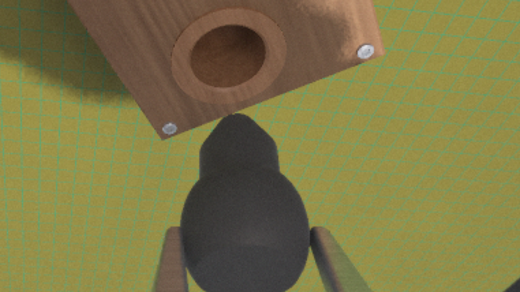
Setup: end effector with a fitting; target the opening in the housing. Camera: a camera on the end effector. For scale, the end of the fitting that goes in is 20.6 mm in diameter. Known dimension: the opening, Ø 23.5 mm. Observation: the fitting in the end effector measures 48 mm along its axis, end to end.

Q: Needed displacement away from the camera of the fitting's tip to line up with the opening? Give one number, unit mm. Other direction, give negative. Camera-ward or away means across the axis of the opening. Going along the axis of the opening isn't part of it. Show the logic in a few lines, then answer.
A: Tip at (235, 127), opening at (228, 59)
Gap along the axis ≈ 31.2 mm
Pushed straight in, it lands at (224, 58)
Its miss has a component of 2.2 px toward the camera
Scale that way ≈ 2.62 px/mm
Offset = 2.2 / 2.62 = 0.8 mm
Final answer: 0.8
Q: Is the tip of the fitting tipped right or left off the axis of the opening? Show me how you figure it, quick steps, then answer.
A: Tip at (235, 127)
30 mm back along its center line: (241, 211)
If it were straight, that would be at (250, 210)
The difference has a component of 8.6 px left
At about 4.13 px/mm, that's 8.6 / 4.13 = 2.1 mm
Its back end leans asin(2.1 / 30) = 4° that way, so its tip points right
Final answer: Right
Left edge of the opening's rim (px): (190, 68)
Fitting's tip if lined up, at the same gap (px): (240, 128)
